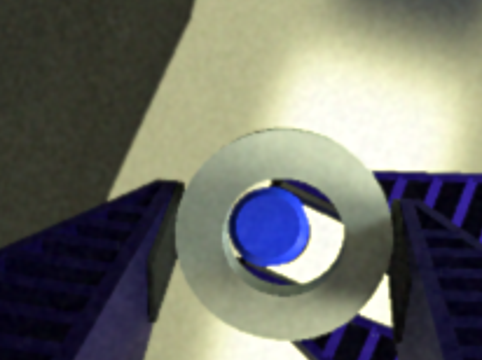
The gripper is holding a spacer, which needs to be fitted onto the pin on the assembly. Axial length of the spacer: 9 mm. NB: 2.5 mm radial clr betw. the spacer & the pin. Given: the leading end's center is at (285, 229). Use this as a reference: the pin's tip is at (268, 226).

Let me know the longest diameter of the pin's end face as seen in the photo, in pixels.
64 px

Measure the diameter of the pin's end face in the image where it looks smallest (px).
63 px

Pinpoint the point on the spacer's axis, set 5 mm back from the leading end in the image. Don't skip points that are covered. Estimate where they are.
(284, 234)

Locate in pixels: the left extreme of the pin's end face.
(236, 226)

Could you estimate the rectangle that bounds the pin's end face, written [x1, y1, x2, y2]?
[236, 195, 300, 258]

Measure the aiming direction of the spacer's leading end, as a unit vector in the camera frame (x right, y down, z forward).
[0.03, 0.08, 1.00]

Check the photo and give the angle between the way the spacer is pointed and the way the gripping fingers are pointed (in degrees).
20.0°

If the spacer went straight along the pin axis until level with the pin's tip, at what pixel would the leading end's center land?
(286, 231)

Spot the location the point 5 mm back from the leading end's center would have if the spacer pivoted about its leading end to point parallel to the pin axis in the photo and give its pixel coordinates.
(284, 229)

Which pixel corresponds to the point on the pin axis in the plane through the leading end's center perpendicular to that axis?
(264, 224)

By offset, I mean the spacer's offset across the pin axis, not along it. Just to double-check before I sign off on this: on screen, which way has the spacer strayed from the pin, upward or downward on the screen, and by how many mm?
Downward, 1 mm

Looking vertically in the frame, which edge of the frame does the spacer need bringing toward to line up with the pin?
The top edge

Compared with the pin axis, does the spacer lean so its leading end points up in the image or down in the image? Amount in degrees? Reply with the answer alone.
up, 12.0°

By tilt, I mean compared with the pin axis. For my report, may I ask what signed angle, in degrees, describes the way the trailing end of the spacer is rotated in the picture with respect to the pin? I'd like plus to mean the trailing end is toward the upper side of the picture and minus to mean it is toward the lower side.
-12.0°

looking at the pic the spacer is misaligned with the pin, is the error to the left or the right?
to the right

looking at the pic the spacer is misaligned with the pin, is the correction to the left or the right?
to the left
